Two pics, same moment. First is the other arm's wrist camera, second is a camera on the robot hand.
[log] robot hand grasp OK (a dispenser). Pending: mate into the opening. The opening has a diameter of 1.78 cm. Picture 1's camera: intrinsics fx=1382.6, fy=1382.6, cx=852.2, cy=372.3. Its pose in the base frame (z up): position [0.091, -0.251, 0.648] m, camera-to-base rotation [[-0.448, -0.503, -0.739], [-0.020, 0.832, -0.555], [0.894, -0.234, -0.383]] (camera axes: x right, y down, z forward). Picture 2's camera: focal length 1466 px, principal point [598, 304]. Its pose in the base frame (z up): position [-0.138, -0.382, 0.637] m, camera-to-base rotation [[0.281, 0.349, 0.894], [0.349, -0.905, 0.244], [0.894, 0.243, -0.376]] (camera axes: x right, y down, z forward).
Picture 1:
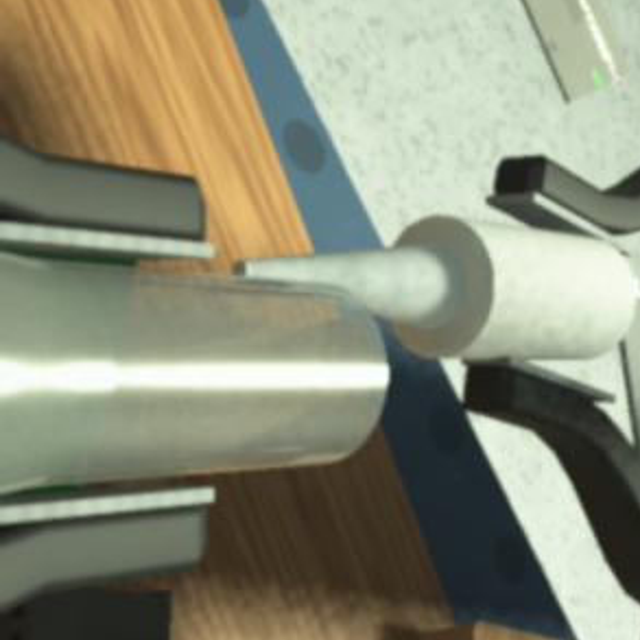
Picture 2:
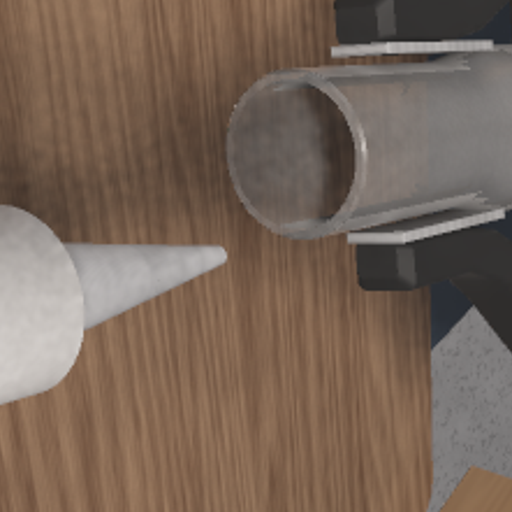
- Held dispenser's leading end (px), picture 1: [239, 270]
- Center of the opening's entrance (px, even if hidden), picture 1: [319, 372]
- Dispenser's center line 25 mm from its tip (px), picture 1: [392, 282]
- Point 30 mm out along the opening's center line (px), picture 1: [491, 372]
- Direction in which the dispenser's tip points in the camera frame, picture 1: [-0.41, 0.00, -0.91]
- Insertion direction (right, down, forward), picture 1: [-0.41, 0.00, -0.91]
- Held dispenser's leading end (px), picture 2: [218, 255]
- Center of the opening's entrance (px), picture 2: [292, 155]
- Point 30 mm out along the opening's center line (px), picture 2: [116, 178]
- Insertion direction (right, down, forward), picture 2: [0.41, -0.17, 0.90]
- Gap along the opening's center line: 0.1 mm
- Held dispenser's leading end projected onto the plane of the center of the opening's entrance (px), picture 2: [219, 255]
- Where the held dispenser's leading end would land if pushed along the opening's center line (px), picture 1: [238, 269]
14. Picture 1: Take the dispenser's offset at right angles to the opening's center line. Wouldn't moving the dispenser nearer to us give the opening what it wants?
Yes
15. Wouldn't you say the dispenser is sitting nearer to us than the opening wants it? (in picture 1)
No
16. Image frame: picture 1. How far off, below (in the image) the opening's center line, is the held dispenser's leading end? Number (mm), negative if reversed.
-11.3
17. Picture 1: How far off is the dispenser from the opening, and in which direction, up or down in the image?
11.3 mm up
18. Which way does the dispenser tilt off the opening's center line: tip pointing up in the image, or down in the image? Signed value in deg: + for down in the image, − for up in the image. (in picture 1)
0.0
